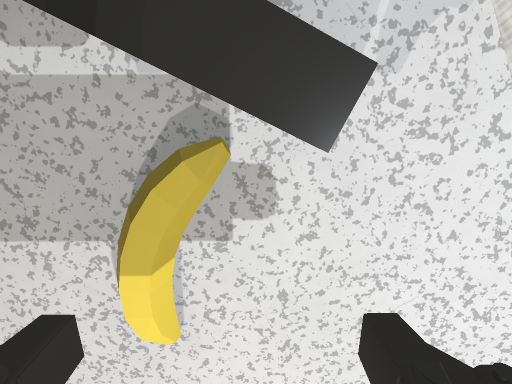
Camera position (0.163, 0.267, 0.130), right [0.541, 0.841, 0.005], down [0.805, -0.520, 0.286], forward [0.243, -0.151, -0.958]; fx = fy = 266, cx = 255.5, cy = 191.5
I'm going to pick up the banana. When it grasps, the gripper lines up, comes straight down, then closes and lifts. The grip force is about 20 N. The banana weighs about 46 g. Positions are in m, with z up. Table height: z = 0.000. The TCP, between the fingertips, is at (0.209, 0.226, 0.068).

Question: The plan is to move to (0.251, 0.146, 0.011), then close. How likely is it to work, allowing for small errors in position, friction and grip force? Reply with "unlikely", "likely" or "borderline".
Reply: unlikely

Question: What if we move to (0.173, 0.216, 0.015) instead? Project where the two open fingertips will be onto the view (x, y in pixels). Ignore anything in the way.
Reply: (81, 196) and (260, 196)

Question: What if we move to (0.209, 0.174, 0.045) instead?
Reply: (21, 345) and (223, 344)

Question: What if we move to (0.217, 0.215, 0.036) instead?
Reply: (122, 297) and (317, 296)
